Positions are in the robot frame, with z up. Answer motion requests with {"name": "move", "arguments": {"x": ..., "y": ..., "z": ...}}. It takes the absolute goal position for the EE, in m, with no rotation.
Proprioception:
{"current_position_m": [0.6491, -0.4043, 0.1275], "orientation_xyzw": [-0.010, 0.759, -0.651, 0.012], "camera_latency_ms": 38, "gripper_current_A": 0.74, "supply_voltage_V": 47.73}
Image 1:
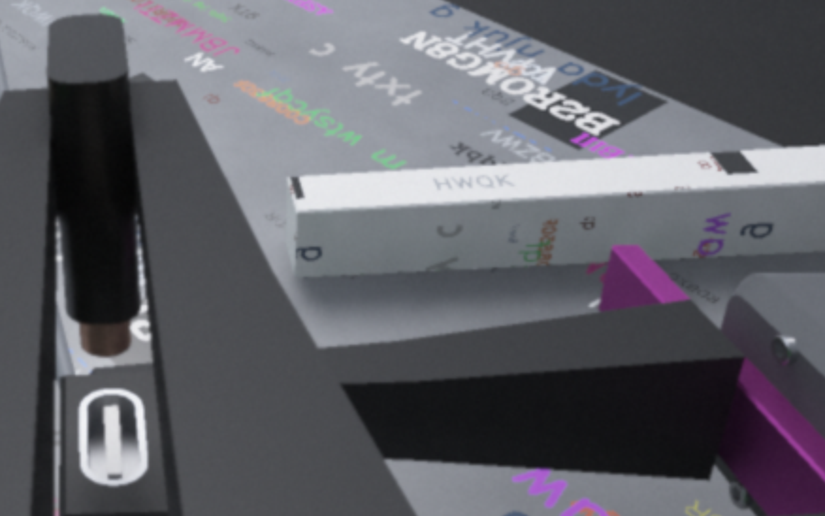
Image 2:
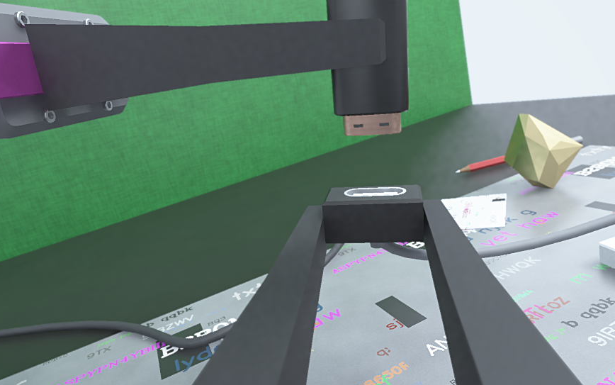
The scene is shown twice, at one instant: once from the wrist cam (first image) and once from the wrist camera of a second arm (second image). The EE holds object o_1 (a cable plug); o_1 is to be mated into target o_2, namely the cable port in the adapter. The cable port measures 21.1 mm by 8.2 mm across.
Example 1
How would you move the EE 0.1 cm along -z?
{"name": "move", "arguments": {"x": 0.6491, "y": -0.4043, "z": 0.1265}}
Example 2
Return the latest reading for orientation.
[-0.010, 0.759, -0.651, 0.012]
